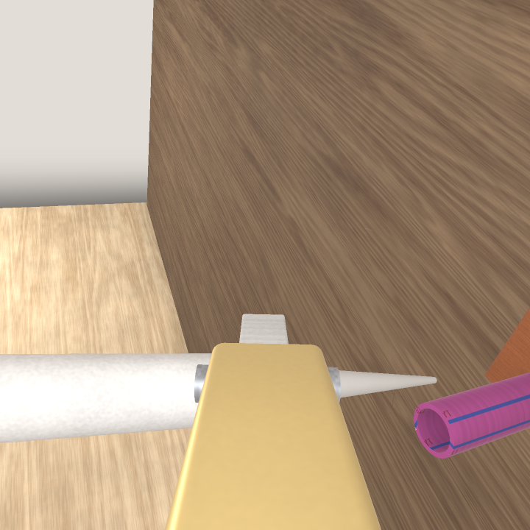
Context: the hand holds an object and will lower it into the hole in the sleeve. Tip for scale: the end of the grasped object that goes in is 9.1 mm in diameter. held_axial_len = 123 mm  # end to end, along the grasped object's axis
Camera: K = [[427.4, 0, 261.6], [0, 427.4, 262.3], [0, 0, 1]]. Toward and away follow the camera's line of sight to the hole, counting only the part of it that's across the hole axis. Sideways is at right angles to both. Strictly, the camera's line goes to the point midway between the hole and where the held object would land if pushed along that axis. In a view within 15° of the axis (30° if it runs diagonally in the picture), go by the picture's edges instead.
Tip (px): (434, 380)
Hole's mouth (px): (432, 430)
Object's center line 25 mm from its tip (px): (366, 382)
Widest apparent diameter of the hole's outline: 48 px
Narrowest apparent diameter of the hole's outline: 27 px
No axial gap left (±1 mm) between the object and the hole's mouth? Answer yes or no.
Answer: Yes
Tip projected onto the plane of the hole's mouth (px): (435, 379)
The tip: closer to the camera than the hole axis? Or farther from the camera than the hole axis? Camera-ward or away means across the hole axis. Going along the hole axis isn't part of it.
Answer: Closer
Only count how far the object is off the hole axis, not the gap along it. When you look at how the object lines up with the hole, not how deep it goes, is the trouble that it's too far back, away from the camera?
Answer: No
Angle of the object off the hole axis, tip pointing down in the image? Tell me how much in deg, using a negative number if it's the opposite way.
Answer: 8.1
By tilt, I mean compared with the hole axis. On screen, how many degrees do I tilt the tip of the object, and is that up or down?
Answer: 8.1°, up
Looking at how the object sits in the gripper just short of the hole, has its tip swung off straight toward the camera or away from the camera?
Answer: Its tip has swung 7.0° away from the camera.
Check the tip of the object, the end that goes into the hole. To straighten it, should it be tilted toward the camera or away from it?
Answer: Toward the camera
